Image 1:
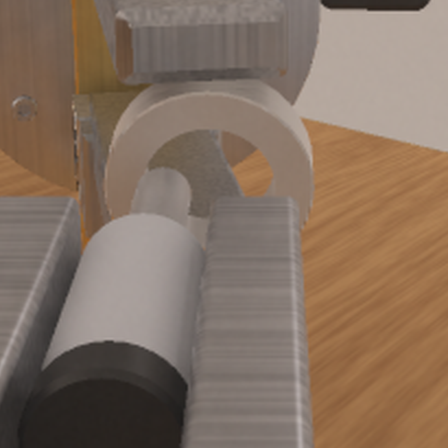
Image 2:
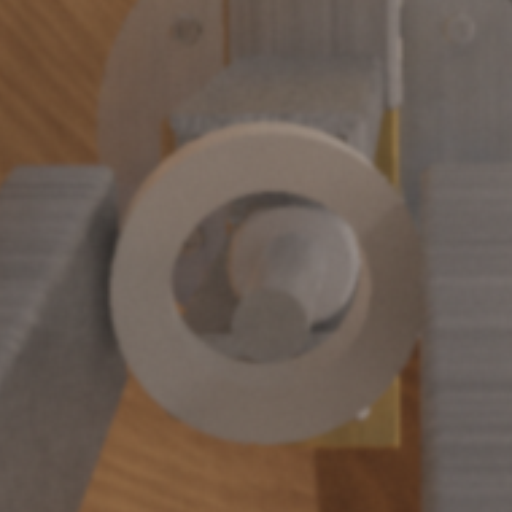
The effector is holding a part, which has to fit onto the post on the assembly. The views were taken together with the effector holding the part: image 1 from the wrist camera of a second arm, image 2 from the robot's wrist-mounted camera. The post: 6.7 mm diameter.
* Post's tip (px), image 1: [163, 193]
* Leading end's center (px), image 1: [209, 189]
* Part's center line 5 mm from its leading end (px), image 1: [210, 170]
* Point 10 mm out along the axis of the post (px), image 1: [169, 168]
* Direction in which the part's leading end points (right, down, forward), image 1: [0.00, 0.44, -0.90]
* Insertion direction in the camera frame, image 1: [0.00, 0.29, -0.96]
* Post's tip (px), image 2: [270, 326]
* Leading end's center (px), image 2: [265, 270]
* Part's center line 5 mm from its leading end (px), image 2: [269, 283]
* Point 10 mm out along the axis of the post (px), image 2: [259, 357]
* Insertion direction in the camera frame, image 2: [0.01, -0.10, 1.00]
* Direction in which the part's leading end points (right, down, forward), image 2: [-0.15, -0.10, 0.98]
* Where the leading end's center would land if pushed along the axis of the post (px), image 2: [267, 265]
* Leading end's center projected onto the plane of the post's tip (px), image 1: [208, 195]

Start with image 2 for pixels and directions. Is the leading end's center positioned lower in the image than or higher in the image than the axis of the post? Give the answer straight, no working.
Higher

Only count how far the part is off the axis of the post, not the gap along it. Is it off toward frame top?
Yes

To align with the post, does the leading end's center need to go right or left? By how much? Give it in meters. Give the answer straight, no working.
0.0002 m right

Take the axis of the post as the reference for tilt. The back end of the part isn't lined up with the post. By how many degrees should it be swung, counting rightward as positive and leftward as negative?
-9°

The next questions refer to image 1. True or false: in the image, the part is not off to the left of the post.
True
